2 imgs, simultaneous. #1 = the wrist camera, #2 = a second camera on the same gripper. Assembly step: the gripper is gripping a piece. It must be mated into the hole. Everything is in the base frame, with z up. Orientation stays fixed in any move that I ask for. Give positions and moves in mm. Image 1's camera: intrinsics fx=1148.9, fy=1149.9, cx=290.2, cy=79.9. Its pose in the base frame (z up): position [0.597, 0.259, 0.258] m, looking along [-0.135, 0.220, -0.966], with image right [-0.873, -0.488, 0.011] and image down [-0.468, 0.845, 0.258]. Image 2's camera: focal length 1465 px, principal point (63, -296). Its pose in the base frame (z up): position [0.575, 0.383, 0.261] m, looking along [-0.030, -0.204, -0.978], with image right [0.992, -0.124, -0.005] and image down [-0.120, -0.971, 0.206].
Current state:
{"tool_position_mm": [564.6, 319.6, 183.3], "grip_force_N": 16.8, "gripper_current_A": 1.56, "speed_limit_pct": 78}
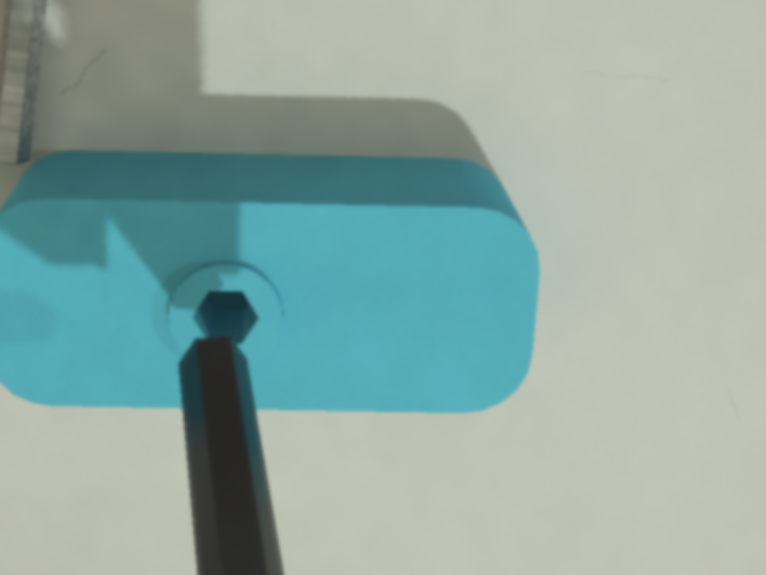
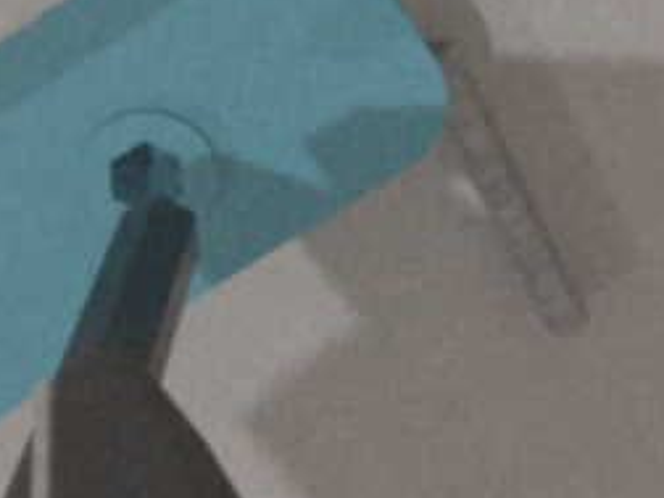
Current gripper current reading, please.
1.56 A
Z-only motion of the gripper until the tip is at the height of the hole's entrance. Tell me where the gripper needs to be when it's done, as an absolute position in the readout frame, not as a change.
[564.6, 319.6, 173.9]
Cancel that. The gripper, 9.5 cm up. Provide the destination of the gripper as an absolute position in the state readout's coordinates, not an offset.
[564.6, 319.6, 278.3]
